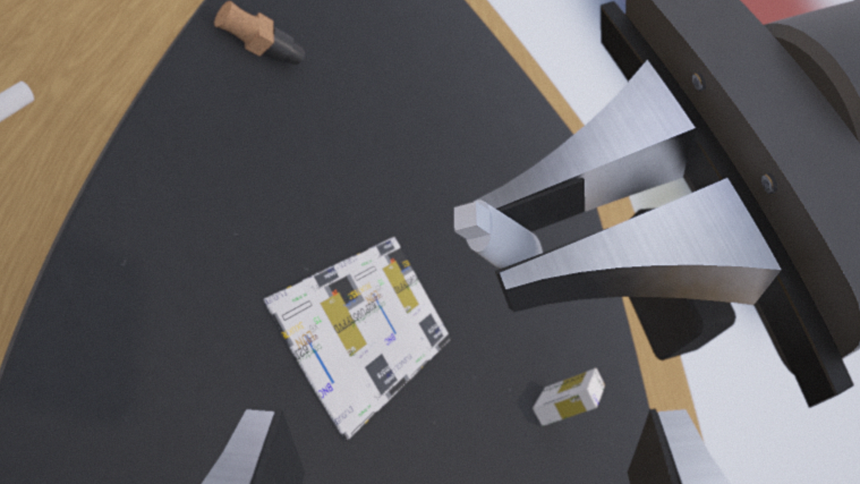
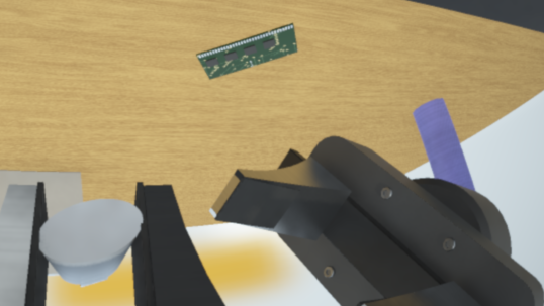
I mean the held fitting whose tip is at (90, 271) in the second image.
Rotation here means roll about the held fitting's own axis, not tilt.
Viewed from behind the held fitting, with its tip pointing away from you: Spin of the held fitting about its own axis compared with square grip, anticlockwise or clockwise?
anticlockwise
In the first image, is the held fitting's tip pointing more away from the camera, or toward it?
toward
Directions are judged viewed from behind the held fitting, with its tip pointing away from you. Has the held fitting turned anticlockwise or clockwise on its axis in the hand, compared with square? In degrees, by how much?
anticlockwise, 17°
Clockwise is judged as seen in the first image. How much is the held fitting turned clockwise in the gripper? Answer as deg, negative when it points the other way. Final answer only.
+17
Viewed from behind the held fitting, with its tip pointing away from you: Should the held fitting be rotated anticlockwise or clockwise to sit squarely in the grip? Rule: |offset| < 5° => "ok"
clockwise
